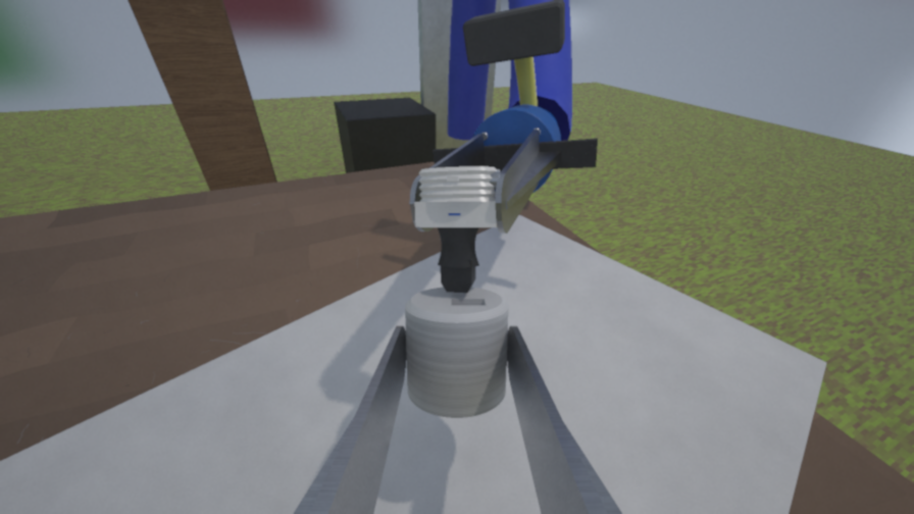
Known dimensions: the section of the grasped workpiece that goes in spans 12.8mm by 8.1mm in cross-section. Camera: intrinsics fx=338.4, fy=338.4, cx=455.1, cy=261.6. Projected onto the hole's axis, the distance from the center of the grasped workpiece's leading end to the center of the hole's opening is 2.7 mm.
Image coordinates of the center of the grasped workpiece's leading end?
(458, 290)
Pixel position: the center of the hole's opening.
(468, 301)
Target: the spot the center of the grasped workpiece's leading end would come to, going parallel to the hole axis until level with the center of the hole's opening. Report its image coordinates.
(458, 297)
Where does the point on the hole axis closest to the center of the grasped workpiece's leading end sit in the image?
(468, 295)
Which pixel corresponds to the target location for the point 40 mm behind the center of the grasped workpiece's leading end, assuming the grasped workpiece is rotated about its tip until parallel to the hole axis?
(458, 191)
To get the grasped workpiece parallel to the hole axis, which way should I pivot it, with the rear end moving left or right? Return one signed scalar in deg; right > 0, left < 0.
1
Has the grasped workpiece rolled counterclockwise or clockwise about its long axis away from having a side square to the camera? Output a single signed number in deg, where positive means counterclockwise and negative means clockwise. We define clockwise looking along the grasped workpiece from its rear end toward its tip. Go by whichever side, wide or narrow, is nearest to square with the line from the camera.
-13
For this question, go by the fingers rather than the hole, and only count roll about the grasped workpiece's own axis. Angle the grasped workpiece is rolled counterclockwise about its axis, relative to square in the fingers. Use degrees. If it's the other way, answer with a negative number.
6
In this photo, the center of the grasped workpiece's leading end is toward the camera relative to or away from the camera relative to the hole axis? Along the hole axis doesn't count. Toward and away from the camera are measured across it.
Away
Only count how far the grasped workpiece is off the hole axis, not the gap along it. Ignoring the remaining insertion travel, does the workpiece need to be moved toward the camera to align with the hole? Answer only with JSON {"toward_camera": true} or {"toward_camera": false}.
{"toward_camera": true}
